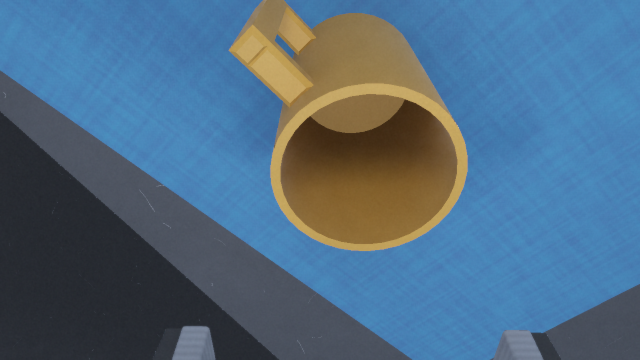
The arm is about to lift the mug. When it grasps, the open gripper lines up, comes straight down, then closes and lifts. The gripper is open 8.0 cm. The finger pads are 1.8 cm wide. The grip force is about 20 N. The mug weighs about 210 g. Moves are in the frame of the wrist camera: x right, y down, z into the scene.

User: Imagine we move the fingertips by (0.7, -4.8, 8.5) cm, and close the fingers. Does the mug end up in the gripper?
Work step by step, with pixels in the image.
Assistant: Open fingertips: (271, 181) and (438, 182)
Their height above the table: 5.6 cm
Way in: clear.
The fingers overlap it by 4.6 cm from their tips.
They meet a corner or a slope.
That's too steep for friction to hold.
Answer: No.
